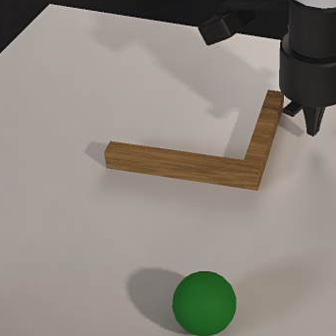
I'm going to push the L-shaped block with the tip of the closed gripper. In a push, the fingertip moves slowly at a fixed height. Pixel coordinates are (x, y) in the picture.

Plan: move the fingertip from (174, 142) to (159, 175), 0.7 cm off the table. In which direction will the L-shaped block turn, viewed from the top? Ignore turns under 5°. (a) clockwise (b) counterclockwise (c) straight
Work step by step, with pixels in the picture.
In the picture, it goes mostly down.
The center of mass is at (219, 150).
The push's line passes left of the center of mass.
Pushing down, left of the center of mass, turns it counterclockwise.
Answer: b
